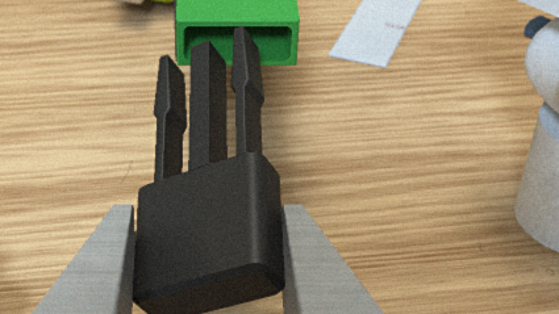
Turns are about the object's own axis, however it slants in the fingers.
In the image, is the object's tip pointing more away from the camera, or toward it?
away
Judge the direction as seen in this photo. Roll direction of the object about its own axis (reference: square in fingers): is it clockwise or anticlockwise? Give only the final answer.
anticlockwise
